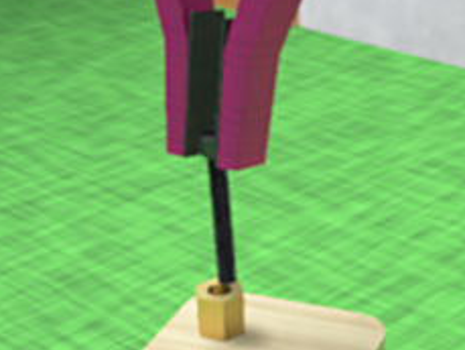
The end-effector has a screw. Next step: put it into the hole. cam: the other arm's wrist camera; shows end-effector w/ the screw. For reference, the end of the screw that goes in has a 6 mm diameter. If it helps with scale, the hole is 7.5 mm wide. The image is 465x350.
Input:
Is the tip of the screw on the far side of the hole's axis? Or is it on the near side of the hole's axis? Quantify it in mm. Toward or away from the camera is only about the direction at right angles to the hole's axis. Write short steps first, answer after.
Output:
Tip at (227, 281), hole at (219, 289)
Gap along the axis ≈ 1.2 mm
Pushed straight in, it lands at (227, 284)
Its miss has a component of 4.8 px to the far side
Scale that way ≈ 1.63 px/mm
Offset = 4.8 / 1.63 = 2.9 mm
Answer: 2.9 mm to the far side
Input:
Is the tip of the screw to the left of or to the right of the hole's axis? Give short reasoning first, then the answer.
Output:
Tip at (227, 281), hole at (219, 289)
Gap along the axis ≈ 1.2 mm
Pushed straight in, it lands at (227, 284)
Its miss has a component of 8.2 px right
Scale that way ≈ 3.47 px/mm
Offset = 8.2 / 3.47 = 2.4 mm
Answer: right
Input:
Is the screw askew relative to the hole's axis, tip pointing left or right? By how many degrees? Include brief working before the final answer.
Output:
Tip at (227, 281)
30 mm back along its center line: (218, 180)
If it were straight, that would be at (223, 181)
The difference has a component of 4.6 px left
At about 3.67 px/mm, that's 4.6 / 3.67 = 1.3 mm
Its rear end leans asin(1.3 / 30) = 2° that way, so its tip points right
Answer: 2° right
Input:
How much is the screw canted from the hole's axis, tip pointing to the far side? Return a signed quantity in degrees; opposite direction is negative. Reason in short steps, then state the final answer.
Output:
If it were straight, the screw would be seen about 63° from end-on
It's seen about 65° from end-on
Its rear end leans 65 - 63 = 2° to the far side, so its tip points to the near side
Answer: -2
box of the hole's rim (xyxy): [206, 283, 232, 296]
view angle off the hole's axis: 62°
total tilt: 3°
